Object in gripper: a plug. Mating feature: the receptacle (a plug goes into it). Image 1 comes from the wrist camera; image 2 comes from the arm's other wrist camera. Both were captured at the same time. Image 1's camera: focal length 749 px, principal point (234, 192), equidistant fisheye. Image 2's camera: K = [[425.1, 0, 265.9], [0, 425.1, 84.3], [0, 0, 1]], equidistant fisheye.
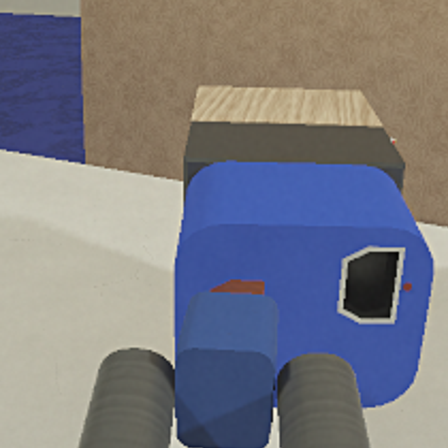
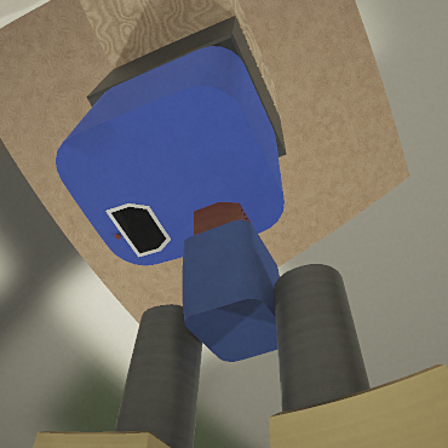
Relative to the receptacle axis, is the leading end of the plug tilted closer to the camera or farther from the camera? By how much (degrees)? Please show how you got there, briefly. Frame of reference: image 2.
Leading end at (228, 225)
30 mm back along its center line: (239, 323)
If it were straight, that would be at (224, 318)
The difference has a component of 3.5 px farther from the camera
At about 3.15 px/mm, that's 3.5 / 3.15 = 1.1 mm
Its tail end leans asin(1.1 / 30) = 2° that way, so its leading end points closer to the camera
Final answer: 2 deg closer
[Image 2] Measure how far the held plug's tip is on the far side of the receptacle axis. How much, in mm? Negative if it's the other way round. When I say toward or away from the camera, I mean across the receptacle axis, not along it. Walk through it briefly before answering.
Image 2: leading end at (228, 225), receptacle at (140, 229)
Image 1: leading end at (235, 316), receptacle at (370, 286)
Let g be the gap along the axis, d the offset away from image 2's camera, and s the offset to the right in image 2
s ≈ 23.0 mm
In image 2 it looks -7.7 mm out along the axis: 0.66 g + 0.74 d - 0.1 s = -7.7
In image 1 it looks -2.3 mm out along the axis: 0.51 g - 0.45 d - 0.74 s = -2.3
Solving: g = 12.5 mm, d = -18.5 mm
Final answer: -18.5
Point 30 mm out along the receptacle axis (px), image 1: (394, 363)
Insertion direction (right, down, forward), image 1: [0.00, -0.37, 0.93]
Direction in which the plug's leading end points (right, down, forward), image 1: [0.06, -0.28, 0.96]
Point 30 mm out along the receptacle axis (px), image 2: (117, 304)
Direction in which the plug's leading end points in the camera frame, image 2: [-0.13, -0.39, 0.91]
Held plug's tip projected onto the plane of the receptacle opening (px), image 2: (230, 197)
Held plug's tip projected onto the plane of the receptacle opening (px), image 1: (236, 286)
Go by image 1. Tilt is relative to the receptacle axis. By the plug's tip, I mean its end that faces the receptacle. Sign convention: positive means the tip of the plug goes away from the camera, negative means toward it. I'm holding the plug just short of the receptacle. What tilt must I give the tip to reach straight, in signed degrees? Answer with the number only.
-6
